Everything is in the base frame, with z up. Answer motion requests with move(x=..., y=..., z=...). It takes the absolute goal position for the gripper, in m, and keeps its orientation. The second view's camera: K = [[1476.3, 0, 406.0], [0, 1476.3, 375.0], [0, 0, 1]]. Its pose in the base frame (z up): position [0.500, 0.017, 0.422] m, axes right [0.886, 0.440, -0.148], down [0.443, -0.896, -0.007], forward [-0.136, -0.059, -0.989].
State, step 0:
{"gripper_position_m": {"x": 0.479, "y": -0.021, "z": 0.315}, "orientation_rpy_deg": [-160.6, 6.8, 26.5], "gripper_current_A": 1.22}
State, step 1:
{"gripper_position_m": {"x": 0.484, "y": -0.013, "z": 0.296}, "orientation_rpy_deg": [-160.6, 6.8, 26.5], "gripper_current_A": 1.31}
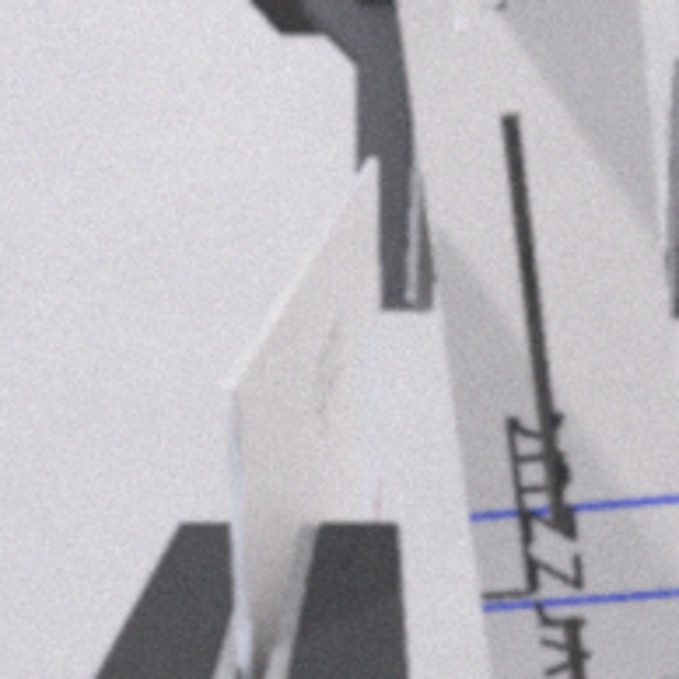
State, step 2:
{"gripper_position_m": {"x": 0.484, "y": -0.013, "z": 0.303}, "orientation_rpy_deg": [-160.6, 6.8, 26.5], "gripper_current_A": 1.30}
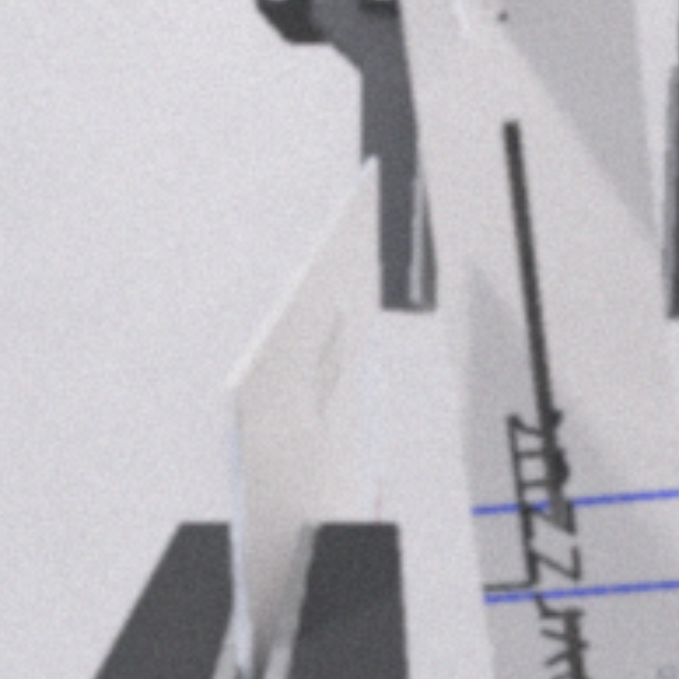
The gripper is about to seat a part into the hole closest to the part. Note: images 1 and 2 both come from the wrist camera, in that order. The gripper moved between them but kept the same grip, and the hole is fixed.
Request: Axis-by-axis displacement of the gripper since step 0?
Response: {"x": 0.005, "y": 0.008, "z": -0.012}
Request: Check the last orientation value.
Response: [-160.6, 6.8, 26.5]
